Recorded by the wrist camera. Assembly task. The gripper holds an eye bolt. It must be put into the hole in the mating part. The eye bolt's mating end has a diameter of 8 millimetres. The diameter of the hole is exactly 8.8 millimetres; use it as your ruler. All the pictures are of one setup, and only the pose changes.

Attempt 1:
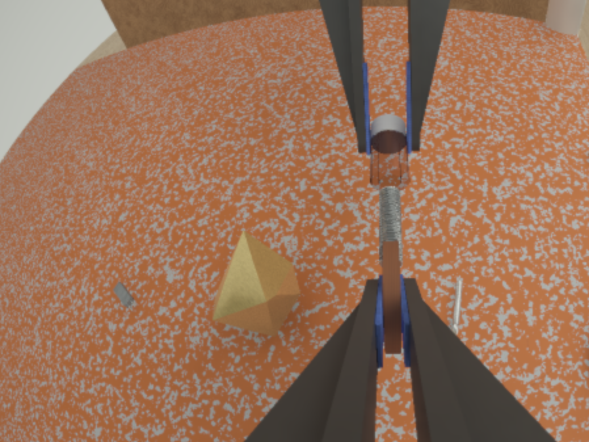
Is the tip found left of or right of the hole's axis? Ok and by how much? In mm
0.3 mm left

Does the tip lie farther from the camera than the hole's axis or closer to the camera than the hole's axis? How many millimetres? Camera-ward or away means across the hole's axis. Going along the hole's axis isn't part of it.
2.5 mm closer

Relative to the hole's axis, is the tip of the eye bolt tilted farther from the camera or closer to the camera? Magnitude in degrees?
1 deg farther

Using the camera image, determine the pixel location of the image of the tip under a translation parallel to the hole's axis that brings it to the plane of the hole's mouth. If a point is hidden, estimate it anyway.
(389, 177)

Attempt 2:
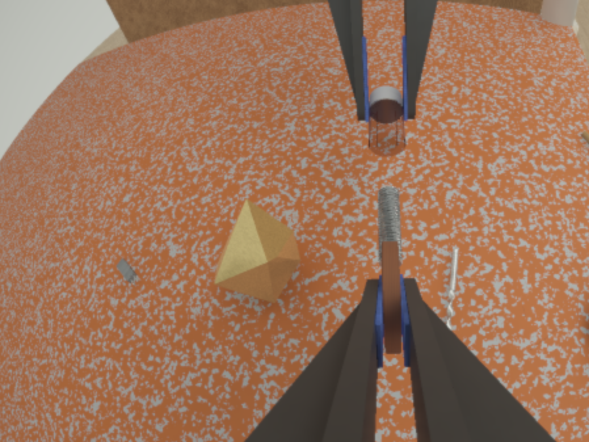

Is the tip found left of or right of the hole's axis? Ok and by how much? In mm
0.0 mm

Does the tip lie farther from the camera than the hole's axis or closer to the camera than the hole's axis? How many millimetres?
0.0 mm

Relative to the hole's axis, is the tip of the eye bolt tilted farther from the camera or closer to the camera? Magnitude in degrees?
0 deg

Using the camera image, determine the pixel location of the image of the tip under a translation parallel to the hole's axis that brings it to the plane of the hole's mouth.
(387, 144)

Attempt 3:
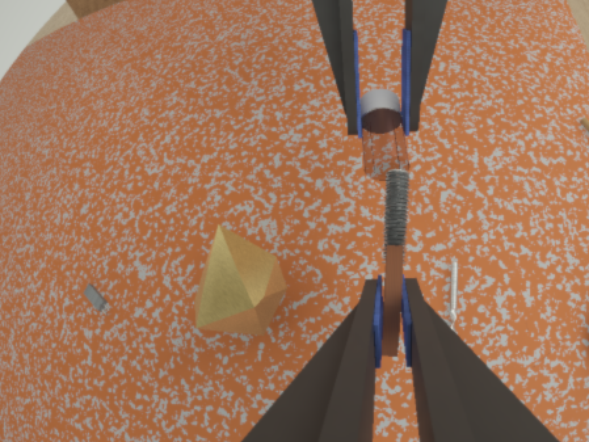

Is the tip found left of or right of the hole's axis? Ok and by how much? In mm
3.5 mm right

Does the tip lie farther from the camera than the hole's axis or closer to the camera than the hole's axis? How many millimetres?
3.3 mm closer

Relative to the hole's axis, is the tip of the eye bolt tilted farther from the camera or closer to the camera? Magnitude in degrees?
15 deg closer

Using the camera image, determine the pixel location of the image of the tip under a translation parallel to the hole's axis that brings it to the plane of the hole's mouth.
(396, 163)

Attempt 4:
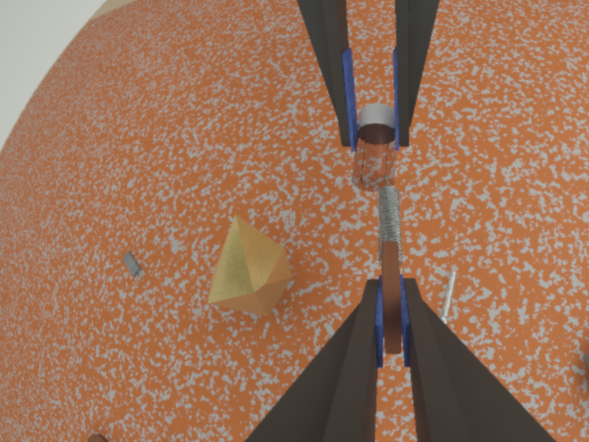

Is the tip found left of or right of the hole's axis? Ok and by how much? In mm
5.8 mm right

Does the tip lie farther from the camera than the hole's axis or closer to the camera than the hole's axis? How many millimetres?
3.3 mm farther

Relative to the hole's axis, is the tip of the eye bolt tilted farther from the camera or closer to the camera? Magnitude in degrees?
11 deg farther

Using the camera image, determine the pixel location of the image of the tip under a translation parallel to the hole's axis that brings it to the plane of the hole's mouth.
(388, 188)

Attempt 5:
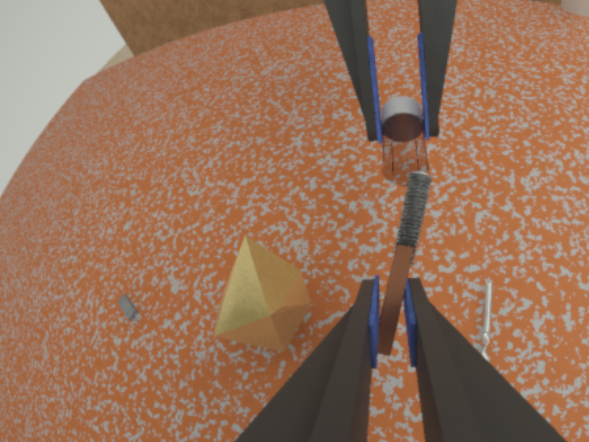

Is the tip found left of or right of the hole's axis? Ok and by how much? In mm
4.8 mm right

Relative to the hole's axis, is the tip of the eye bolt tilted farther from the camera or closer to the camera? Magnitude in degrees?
23 deg closer

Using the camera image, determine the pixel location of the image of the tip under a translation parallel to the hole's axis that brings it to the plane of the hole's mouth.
(420, 171)

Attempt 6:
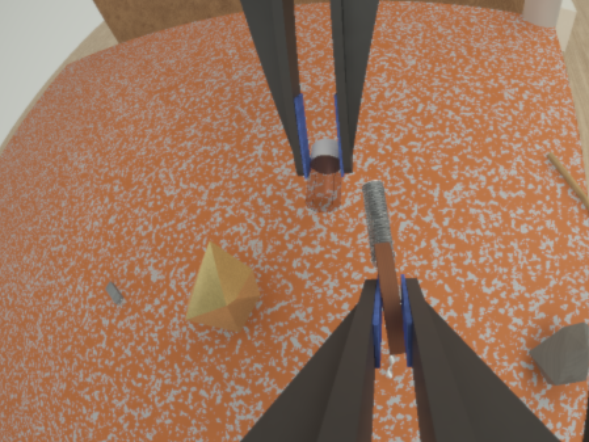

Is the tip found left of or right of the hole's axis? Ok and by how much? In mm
19.1 mm right

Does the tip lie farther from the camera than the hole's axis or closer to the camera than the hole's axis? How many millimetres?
28.2 mm closer

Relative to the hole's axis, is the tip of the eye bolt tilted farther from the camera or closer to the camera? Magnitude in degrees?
3 deg closer

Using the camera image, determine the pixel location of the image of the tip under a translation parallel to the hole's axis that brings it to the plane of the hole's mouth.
(372, 165)

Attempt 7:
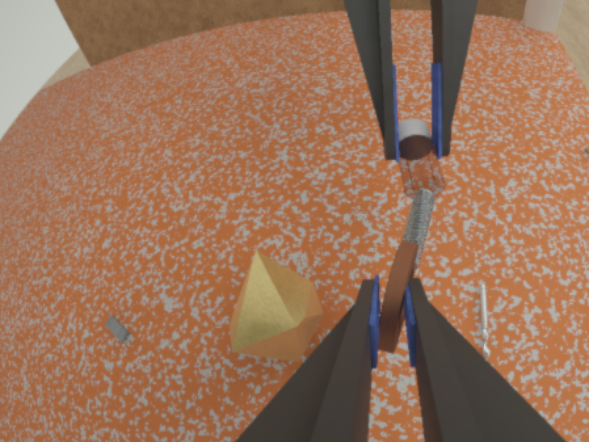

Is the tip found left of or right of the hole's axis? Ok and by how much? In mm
0.6 mm left

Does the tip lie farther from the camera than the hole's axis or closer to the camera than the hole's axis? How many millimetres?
1.2 mm farther

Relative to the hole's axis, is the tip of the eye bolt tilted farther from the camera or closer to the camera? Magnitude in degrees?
6 deg farther

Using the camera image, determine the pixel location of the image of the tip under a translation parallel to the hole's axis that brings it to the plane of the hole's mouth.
(424, 191)
